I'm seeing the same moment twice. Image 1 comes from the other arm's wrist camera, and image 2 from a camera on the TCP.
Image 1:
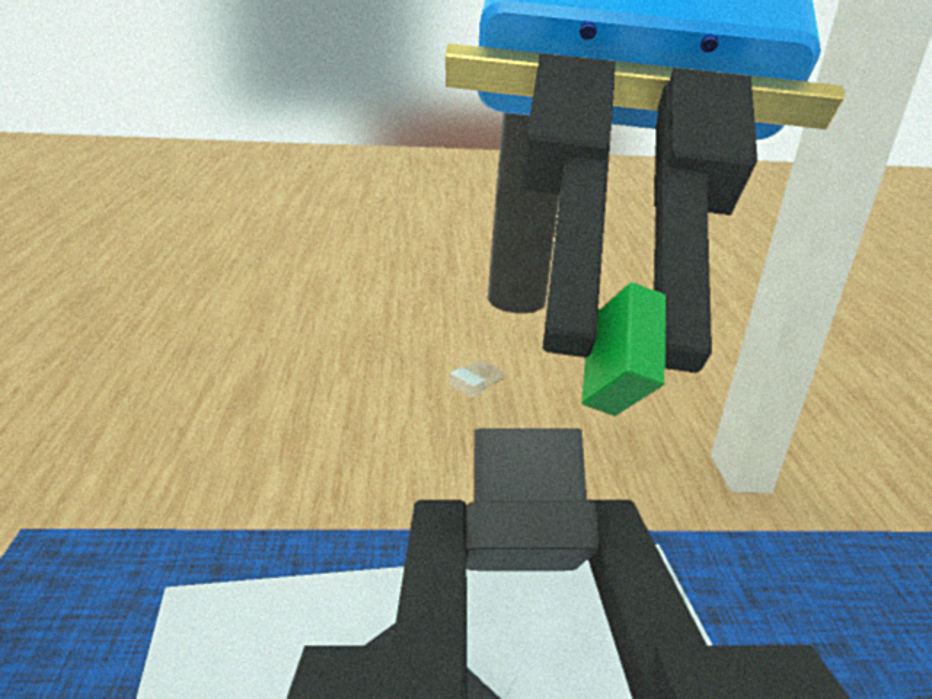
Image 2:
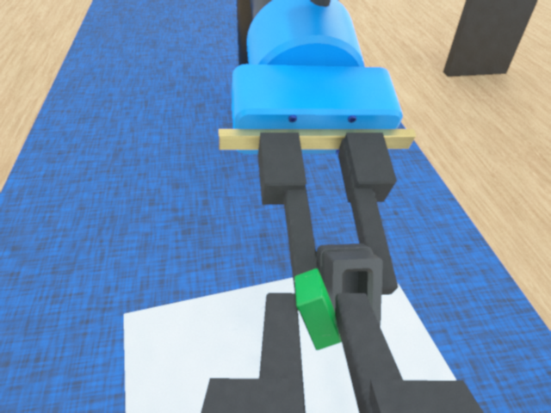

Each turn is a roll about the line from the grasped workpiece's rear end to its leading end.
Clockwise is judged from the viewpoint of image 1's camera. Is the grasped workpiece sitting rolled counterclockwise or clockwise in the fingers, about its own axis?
Clockwise
